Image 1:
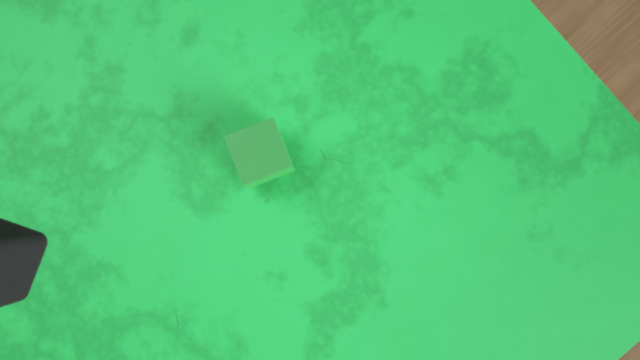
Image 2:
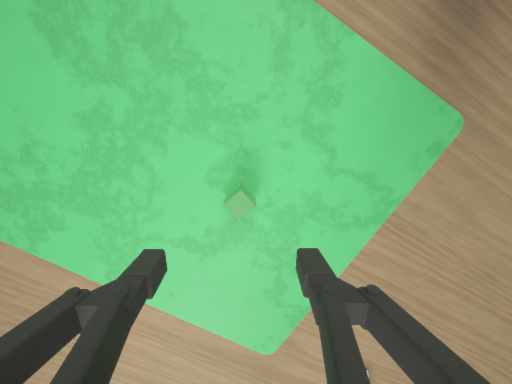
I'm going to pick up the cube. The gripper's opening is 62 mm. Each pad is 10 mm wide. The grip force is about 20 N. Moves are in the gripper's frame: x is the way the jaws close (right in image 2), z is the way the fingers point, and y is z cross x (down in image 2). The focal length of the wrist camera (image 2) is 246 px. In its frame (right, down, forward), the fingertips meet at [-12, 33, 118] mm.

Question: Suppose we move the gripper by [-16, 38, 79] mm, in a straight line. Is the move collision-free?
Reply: Yes

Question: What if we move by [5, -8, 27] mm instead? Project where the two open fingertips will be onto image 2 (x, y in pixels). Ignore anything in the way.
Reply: [188, 221] and [296, 220]

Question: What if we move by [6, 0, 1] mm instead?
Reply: [179, 259] and [307, 258]

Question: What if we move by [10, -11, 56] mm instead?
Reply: [207, 198] and [298, 197]

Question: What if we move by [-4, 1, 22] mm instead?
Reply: [173, 239] and [282, 238]
